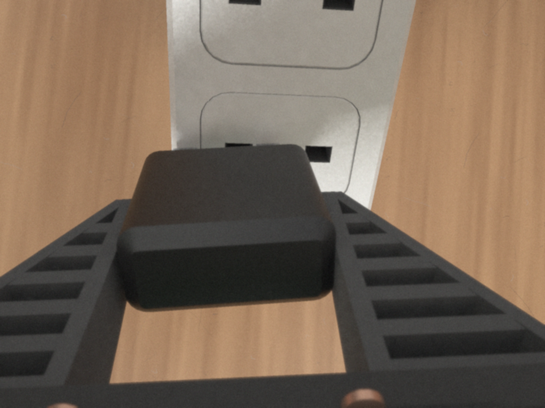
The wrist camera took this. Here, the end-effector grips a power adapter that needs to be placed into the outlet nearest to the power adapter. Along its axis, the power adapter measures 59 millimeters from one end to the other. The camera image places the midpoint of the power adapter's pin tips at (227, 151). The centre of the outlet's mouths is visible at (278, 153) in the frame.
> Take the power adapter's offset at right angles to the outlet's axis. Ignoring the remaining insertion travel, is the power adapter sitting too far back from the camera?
No.
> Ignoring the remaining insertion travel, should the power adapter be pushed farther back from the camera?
Yes.
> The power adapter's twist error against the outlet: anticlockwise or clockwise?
The twist error is anticlockwise.
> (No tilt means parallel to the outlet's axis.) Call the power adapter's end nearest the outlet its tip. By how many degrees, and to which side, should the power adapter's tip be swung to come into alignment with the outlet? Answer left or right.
2 degrees, right
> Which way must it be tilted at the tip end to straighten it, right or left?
right
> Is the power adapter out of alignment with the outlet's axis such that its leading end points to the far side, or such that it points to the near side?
Far side
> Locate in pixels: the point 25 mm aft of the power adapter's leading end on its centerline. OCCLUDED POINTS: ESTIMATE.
(228, 191)
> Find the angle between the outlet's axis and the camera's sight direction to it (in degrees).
30°
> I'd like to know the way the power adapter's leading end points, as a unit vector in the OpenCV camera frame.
[-0.08, -0.45, 0.89]
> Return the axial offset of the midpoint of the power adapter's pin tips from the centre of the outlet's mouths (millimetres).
1.9 mm
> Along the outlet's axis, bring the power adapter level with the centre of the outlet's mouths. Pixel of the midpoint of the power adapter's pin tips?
(227, 148)
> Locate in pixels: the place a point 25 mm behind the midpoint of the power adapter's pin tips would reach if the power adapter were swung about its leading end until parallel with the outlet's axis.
(226, 204)
